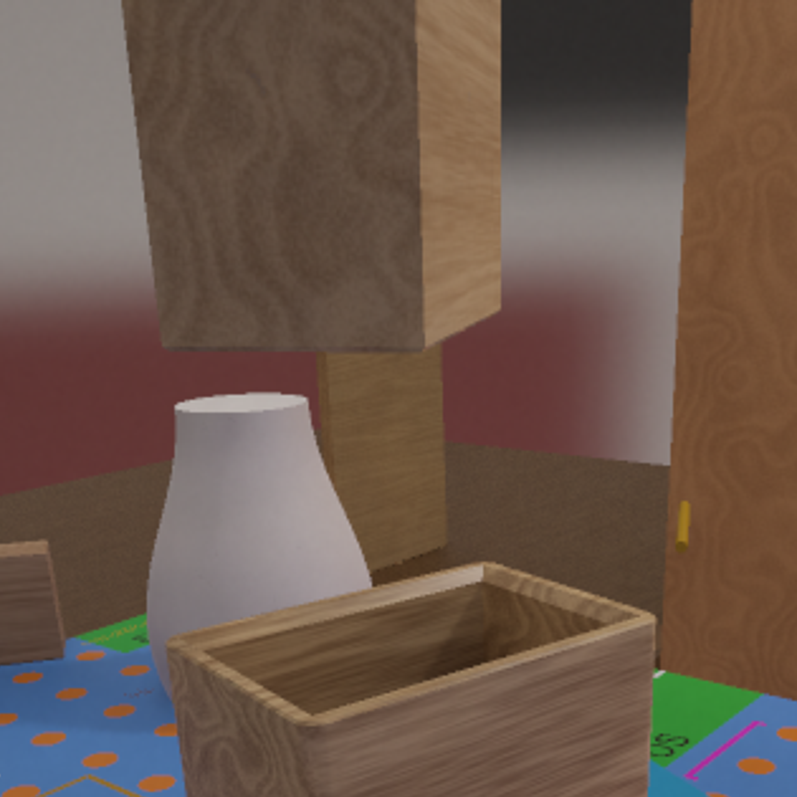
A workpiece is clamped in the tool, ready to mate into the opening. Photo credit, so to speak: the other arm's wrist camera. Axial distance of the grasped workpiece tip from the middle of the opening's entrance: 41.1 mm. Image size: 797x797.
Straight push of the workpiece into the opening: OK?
Not yet. Twist the workpiece 41 deg clockwise, as seen from its top. Shift the workpiece 5.8 mm right and 6.0 mm farther from the camera. Then slide it straight in.

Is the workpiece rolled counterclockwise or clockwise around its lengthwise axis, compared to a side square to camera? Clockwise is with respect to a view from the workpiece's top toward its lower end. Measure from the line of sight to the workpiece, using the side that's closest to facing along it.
clockwise
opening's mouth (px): (413, 627)
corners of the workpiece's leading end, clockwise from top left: (169, 351), (307, 314), (496, 313), (420, 352)
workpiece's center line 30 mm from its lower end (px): (340, 50)
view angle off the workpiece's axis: 85 deg
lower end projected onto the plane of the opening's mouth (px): (373, 643)
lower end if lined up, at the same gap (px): (399, 324)
